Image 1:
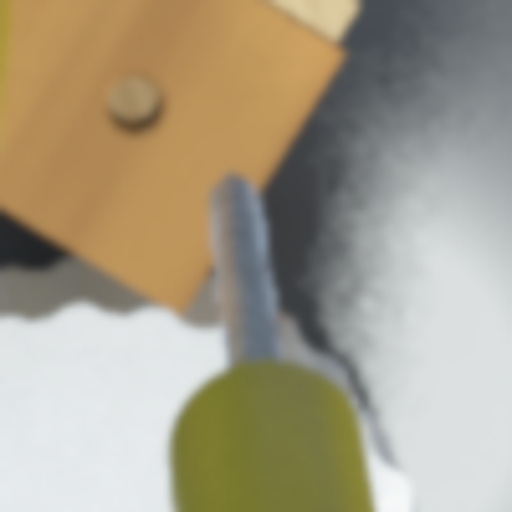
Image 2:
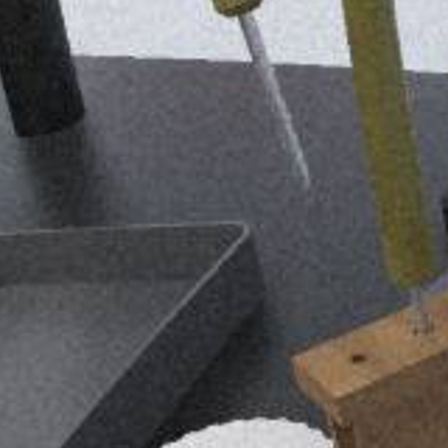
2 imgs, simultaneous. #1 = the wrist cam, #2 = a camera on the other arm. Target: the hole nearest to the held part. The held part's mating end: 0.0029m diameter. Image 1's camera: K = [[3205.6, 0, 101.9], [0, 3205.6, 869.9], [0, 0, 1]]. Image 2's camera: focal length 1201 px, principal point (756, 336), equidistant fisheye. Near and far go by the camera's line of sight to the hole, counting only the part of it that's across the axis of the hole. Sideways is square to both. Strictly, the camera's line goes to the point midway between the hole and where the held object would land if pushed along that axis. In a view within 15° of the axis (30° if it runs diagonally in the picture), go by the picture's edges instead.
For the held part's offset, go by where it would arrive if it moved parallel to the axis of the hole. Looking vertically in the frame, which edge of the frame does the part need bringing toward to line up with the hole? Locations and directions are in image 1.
The bottom edge

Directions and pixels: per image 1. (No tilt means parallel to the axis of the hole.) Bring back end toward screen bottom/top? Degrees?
Toward screen top, 11.4°

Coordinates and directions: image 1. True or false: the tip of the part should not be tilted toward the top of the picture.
True

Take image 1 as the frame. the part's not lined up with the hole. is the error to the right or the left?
to the right

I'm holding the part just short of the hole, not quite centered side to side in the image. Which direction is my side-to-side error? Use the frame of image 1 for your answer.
Rightward.
